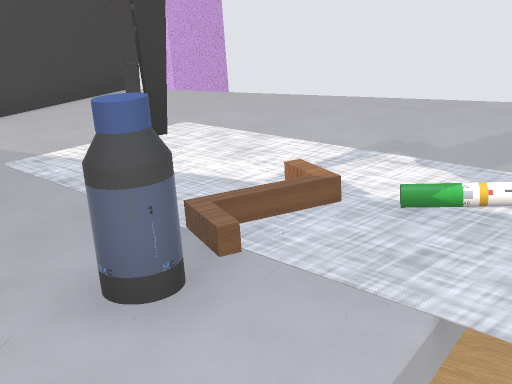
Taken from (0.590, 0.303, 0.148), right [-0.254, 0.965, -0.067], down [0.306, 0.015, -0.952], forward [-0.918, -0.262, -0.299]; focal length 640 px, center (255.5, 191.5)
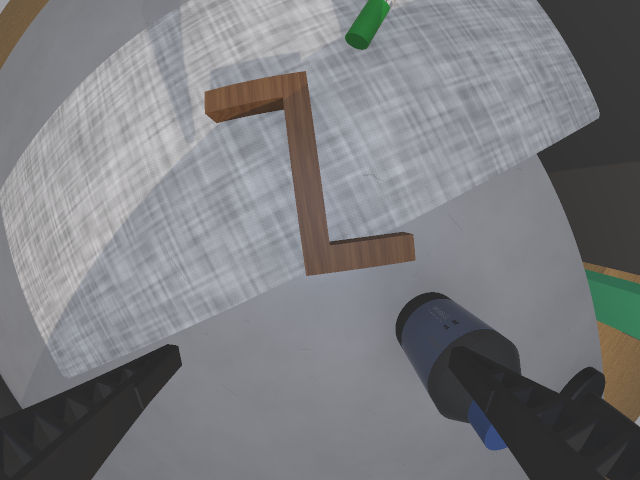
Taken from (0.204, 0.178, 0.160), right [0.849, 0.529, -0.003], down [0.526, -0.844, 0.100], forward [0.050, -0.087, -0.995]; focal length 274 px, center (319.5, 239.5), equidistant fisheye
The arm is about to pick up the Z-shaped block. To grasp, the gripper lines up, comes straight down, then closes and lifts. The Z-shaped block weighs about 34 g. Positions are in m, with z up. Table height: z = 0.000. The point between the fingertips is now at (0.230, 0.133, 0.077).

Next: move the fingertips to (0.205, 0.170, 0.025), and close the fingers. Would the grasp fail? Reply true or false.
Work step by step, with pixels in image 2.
Open fingertips: (216, 227) and (412, 227)
Their height above the table: 0.025 m
Way in: clear.
Between the pads: nothing. They close 0.006 m short of it.
Answer: true
